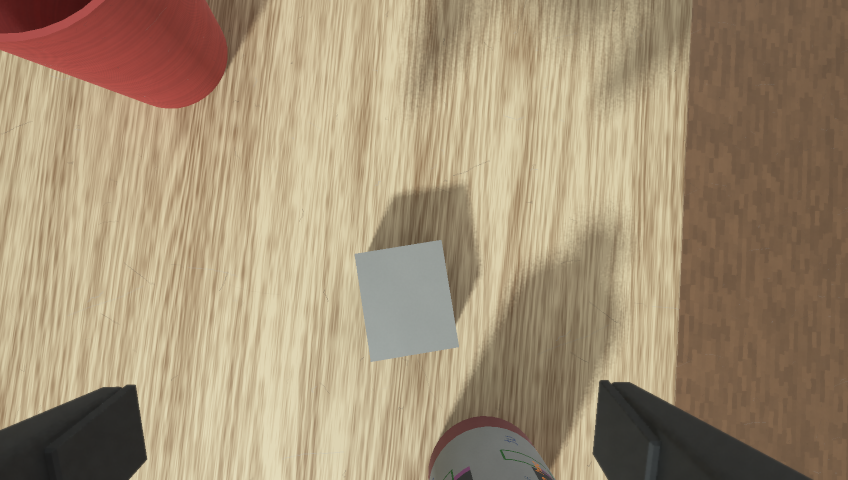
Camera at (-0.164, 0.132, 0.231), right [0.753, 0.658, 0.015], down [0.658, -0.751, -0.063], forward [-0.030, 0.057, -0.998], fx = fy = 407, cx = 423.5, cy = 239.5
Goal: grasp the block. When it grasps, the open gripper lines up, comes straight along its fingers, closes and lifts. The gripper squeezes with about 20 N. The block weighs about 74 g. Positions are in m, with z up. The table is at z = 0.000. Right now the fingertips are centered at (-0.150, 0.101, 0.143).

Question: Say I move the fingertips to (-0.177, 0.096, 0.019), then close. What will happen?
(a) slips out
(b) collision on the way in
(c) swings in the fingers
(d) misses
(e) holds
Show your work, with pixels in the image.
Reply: Open fingertips: (258, 302) and (443, 301)
Their height above the table: 0.019 m
Way in: a finger hits the block at (449, 335).
Answer: b
